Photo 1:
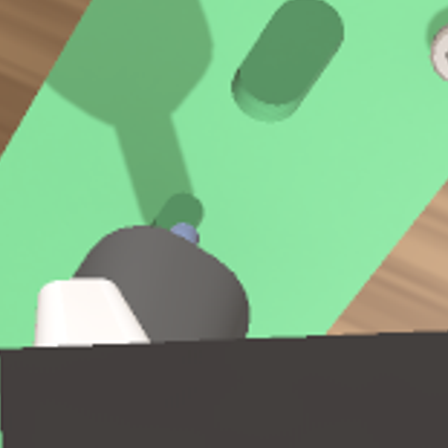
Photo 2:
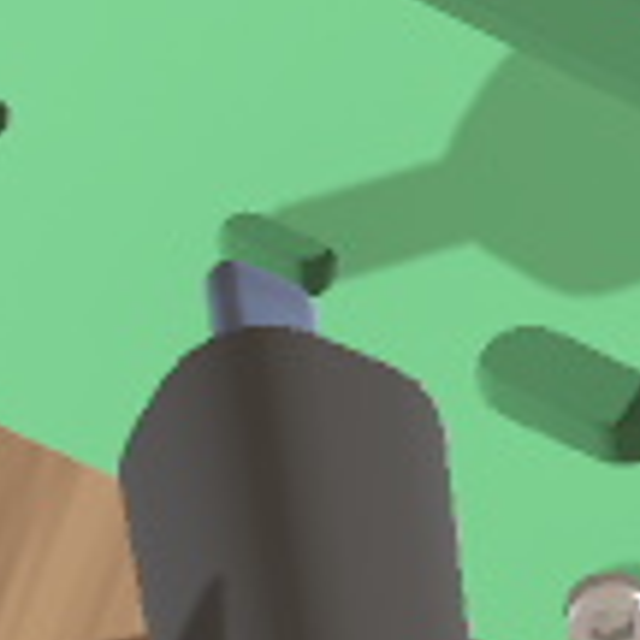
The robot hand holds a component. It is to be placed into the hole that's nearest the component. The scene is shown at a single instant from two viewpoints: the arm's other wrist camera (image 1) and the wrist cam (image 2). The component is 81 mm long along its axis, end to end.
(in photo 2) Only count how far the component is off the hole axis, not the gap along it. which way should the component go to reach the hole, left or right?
right

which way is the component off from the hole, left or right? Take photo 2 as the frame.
left

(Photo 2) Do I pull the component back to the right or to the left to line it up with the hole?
right

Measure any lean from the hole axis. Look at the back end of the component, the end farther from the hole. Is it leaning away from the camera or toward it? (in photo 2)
Away

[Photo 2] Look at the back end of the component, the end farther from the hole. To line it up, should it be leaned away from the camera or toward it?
Toward it

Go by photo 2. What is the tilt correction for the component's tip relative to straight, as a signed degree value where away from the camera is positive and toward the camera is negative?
+4°

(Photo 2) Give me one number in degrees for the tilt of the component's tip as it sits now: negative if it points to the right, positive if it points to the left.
+4°

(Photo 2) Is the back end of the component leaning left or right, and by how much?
Right, 4°

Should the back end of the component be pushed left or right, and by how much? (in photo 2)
Left, 4°
